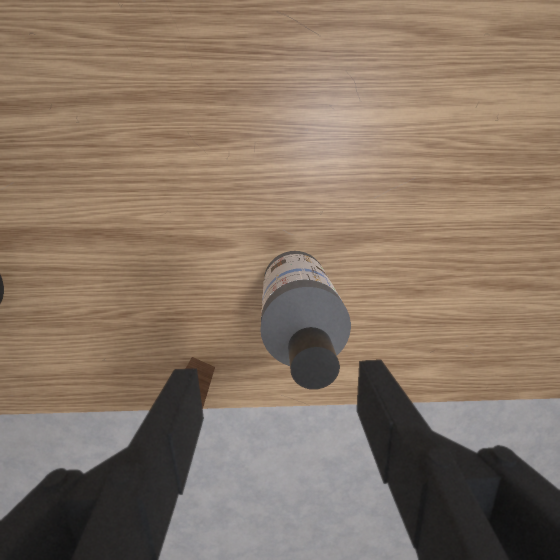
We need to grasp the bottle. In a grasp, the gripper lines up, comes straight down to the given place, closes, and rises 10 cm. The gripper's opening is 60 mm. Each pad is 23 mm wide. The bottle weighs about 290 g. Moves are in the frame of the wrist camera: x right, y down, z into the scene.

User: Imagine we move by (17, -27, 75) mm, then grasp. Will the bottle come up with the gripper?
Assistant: No.

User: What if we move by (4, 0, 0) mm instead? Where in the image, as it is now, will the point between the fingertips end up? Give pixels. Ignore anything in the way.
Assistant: (290, 390)

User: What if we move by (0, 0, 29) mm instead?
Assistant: (279, 368)
